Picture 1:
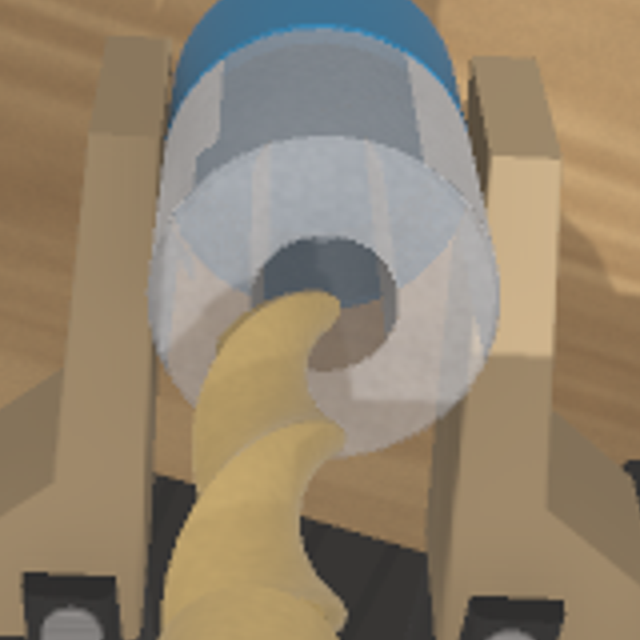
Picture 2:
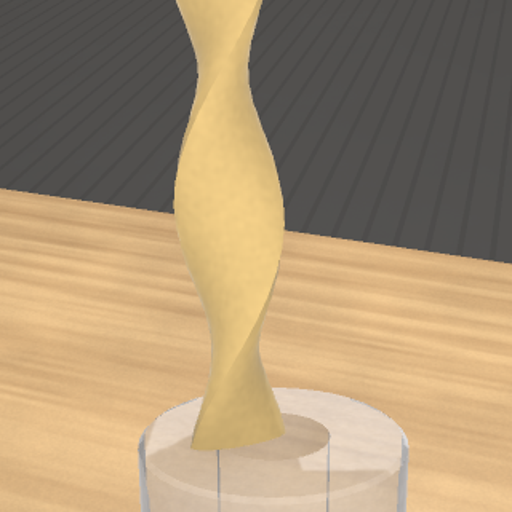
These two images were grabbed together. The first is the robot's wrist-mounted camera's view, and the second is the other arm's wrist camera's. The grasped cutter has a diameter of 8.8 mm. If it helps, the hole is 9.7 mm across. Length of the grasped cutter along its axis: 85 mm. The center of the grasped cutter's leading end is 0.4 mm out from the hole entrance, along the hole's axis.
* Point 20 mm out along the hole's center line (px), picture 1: [331, 455]
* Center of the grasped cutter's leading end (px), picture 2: [239, 438]
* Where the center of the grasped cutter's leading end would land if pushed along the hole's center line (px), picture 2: [239, 443]
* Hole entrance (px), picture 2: [273, 435]
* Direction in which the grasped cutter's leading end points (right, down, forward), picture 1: [0.04, -0.22, 0.97]
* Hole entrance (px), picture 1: [323, 304]
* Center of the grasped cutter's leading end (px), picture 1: [278, 328]

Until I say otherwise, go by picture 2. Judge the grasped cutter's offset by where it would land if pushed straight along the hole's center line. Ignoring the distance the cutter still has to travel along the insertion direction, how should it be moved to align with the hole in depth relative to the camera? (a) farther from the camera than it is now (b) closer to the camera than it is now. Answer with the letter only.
a

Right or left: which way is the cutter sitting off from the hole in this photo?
left

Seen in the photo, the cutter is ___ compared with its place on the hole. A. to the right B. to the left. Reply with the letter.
B
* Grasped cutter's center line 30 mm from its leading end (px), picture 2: [223, 70]

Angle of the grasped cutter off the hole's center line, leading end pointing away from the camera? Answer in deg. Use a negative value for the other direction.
-6.7

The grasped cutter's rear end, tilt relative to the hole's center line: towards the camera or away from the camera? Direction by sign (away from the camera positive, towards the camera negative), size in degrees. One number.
6.7

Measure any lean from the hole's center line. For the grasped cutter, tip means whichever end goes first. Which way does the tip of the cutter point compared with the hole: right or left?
Right

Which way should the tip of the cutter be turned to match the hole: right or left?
Left
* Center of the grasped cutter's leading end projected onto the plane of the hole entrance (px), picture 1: [278, 325]
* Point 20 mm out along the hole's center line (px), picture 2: [273, 203]
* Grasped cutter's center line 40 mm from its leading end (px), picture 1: [255, 603]
